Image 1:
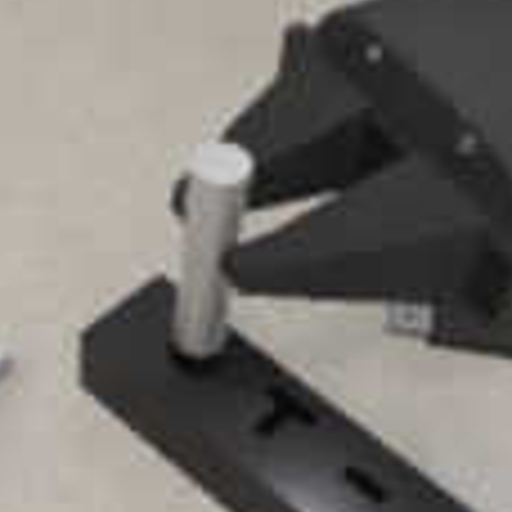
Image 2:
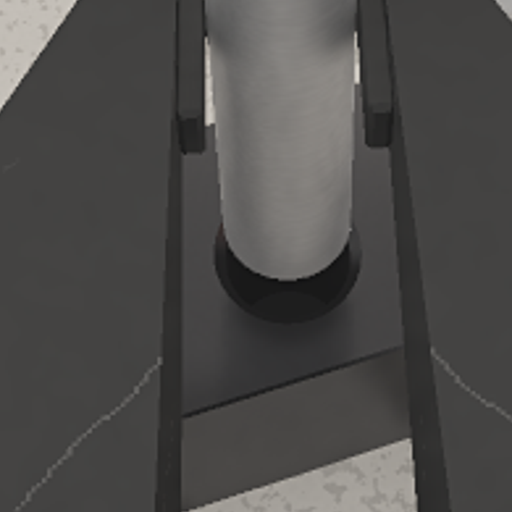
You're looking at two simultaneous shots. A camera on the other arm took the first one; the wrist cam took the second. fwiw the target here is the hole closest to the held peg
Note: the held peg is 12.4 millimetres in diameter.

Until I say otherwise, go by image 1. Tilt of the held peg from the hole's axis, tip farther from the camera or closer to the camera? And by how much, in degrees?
Farther, 0.4°
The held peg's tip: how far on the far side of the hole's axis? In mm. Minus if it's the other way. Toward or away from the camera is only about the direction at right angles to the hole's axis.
0.0
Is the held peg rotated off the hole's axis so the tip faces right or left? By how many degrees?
Right, 0.2°
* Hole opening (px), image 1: (197, 352)
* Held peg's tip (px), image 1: (199, 335)
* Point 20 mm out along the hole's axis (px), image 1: (203, 300)
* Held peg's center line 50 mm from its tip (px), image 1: (217, 188)
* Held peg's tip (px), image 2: (286, 219)
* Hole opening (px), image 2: (287, 251)
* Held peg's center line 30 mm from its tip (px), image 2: (281, 38)
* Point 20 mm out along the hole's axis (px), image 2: (285, 145)
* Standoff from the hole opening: 6.6 mm
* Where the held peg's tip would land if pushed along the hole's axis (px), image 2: (287, 252)
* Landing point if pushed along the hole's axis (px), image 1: (197, 352)
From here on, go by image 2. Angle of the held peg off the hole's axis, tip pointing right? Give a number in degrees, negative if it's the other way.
0.2
